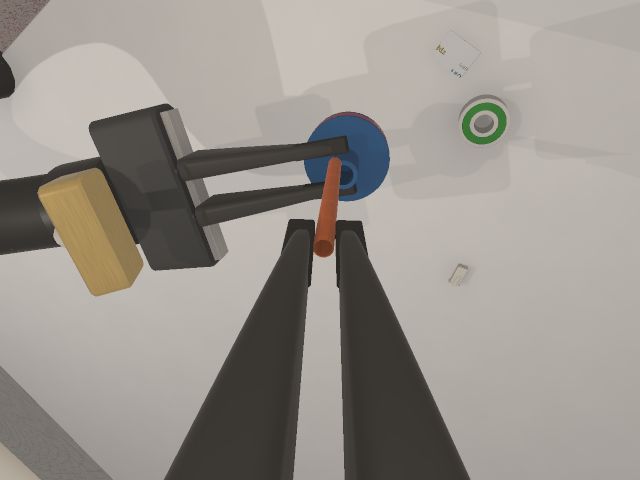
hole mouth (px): [343, 175]
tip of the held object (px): [335, 163]
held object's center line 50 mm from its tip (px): [330, 195]
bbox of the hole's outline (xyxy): [332, 165, 353, 185]
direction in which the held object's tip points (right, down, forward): [0.07, -0.46, 0.89]
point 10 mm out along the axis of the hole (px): [342, 180]
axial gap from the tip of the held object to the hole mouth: 6.7 mm
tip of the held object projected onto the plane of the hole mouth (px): [335, 160]

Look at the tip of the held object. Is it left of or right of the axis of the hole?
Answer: left

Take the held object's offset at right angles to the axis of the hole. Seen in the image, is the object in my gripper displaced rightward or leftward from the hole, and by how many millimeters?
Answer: Leftward, 6.1 mm

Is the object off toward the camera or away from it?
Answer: toward

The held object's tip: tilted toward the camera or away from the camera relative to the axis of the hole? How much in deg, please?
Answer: toward, 1 degree

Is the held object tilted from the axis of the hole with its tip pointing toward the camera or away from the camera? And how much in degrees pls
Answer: toward, 1 degree

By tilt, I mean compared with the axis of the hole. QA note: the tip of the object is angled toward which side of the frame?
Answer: Left

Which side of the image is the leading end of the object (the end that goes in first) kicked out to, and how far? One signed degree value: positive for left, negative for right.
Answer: 3°
